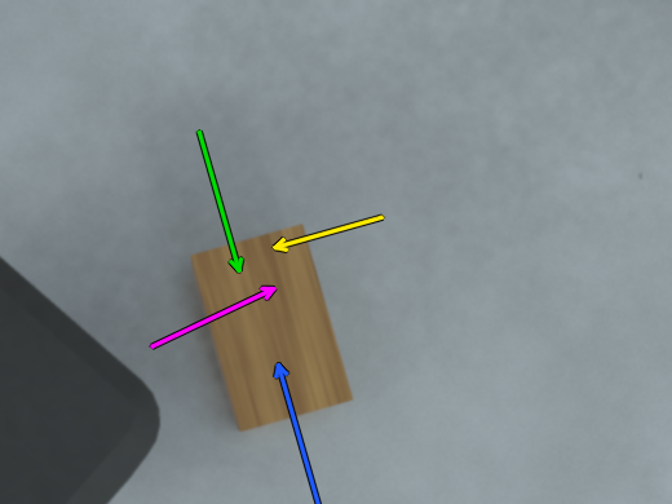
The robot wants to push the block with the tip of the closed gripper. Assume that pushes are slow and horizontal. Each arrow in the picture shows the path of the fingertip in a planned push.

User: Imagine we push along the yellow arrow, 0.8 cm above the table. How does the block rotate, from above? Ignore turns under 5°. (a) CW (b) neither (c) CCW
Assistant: c
